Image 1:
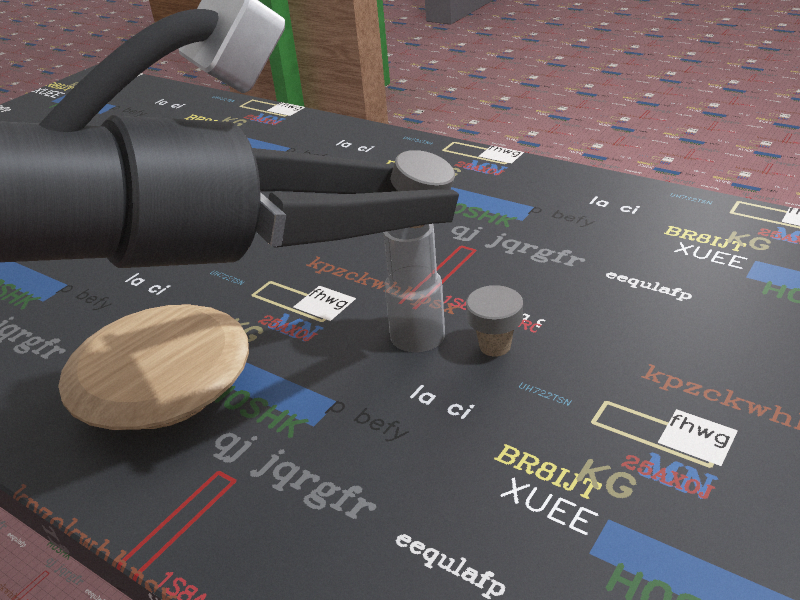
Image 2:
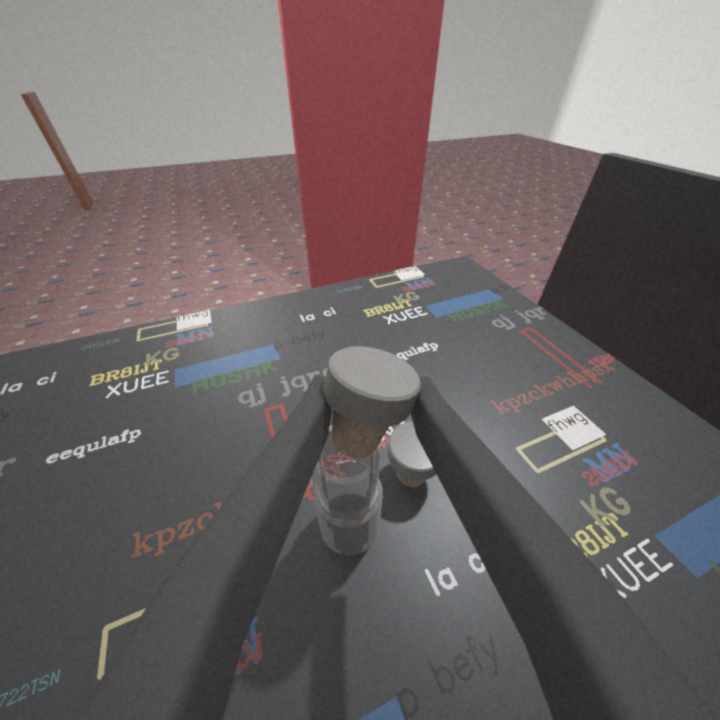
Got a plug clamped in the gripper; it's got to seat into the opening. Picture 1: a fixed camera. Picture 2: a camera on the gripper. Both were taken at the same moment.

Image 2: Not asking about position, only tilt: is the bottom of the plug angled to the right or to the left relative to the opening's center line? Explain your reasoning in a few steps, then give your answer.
Bottom at (354, 440)
30 mm back along its center line: (371, 385)
If it were straight, that would be at (353, 395)
The difference has a component of 19.1 px to the right
At about 2.61 px/mm, that's 19.1 / 2.61 = 7.3 mm
Its rear end leans asin(7.3 / 30) = 14° that way, so its bottom points to the left
Answer: Left

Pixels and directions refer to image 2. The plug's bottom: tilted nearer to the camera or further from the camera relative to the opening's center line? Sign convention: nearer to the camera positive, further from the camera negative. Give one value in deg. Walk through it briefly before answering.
Bottom at (354, 440)
30 mm back along its center line: (371, 385)
If it were straight, that would be at (353, 395)
The difference has a component of 12.6 px further from the camera
At about 1.97 px/mm, that's 12.6 / 1.97 = 6.4 mm
Its rear end leans asin(6.4 / 30) = 12° that way, so its bottom points nearer to the camera
Answer: 12

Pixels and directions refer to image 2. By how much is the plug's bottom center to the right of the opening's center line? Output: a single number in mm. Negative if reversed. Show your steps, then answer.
Bottom at (354, 440), opening at (345, 450)
Gap along the axis ≈ 9.1 mm
Pushed straight in, it lands at (354, 451)
Its miss has a component of 8.4 px to the right
Scale that way ≈ 2.2 px/mm
Offset = 8.4 / 2.2 = 3.8 mm
Answer: 3.8
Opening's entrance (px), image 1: (408, 228)
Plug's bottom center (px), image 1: (409, 218)
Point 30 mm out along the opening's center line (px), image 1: (404, 185)
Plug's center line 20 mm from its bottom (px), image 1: (418, 191)
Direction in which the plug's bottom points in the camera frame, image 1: [-0.24, 0.74, 0.63]
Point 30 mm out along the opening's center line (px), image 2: (343, 409)
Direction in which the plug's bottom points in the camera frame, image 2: [-0.23, 0.84, 0.48]
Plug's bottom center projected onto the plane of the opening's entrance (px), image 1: (411, 230)

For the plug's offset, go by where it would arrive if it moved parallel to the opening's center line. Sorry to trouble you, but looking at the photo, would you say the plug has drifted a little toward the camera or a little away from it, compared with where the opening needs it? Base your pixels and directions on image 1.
toward
